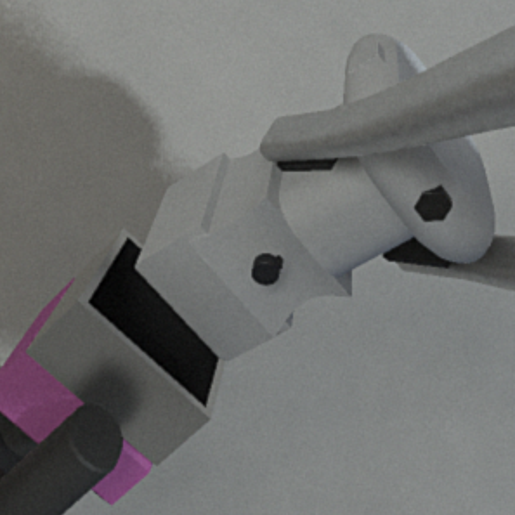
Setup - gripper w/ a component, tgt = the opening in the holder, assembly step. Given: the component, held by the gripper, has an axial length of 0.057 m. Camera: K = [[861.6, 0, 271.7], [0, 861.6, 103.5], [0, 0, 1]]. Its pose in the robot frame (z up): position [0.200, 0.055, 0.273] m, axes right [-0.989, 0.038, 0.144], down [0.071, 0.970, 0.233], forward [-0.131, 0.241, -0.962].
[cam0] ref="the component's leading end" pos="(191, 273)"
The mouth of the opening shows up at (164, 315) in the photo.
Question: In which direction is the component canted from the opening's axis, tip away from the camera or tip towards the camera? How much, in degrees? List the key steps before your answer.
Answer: If it were straight, the component would be seen about 64° from end-on
It's seen about 60° from end-on
Its rear end leans 64 - 60 = 4° towards the camera, so its tip points away from the camera
=> 4° away
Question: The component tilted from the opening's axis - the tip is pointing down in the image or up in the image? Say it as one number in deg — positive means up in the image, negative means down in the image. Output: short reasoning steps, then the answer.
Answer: Tip at (191, 273)
30 mm back along its center line: (316, 200)
If it were straight, that would be at (299, 171)
The difference has a component of 32.8 px down in the image
At about 5.46 px/mm, that's 32.8 / 5.46 = 6.0 mm
Its rear end leans asin(6.0 / 30) = 12° that way, so its tip points up in the image
=> 12
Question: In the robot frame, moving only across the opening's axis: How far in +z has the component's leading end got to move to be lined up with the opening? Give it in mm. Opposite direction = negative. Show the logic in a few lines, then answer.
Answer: Move down in the image ≈ 2.3 mm, along [-0.61, 0.71, 0.35]
Move away from the camera ≈ -10.4 mm, along [-0.37, 0.14, -0.92]
z: 2.3 × 0.35 + -10.4 × -0.92 = 10.4 mm
=> 10.4
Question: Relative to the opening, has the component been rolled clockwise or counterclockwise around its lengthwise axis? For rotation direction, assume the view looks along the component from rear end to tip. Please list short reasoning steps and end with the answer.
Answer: Across its tip, its midline runs from (150, 228) to (230, 316)
Matched to the opening, that would run from (153, 224) to (229, 321)
So it's rolled about 7° counterclockwise
=> Counterclockwise
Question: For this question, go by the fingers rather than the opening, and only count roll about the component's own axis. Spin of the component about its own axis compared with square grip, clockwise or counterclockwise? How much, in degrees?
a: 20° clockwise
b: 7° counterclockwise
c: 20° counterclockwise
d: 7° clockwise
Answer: d
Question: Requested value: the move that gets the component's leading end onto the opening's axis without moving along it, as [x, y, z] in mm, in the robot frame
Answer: [2.4, 0.2, 10.3]
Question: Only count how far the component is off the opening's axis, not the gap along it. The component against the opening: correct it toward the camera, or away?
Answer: toward the camera
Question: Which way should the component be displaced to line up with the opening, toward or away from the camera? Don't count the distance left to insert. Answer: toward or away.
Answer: toward
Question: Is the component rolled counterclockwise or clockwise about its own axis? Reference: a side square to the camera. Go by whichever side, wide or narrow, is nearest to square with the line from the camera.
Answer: Counterclockwise
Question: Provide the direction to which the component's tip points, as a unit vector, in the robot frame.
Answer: [0.78, 0.54, -0.32]
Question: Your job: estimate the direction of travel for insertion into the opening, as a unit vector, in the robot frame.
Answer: [0.70, 0.69, -0.17]
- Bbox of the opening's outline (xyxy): [87, 236, 227, 407]
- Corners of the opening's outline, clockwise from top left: (127, 236), (227, 327), (205, 407), (87, 302)
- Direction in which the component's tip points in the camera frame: [-0.79, 0.51, 0.34]
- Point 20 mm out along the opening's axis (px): (238, 246)
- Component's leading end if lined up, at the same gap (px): (181, 299)
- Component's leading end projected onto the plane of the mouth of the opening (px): (175, 288)
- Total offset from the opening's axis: 10.6 mm
